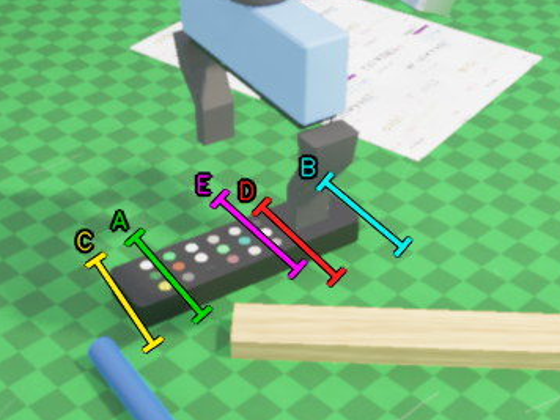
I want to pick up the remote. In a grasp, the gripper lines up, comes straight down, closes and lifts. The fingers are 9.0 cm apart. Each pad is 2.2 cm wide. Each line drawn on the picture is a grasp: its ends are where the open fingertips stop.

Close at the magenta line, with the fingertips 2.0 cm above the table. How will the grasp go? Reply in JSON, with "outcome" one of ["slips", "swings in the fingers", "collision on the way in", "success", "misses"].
{"outcome": "misses"}
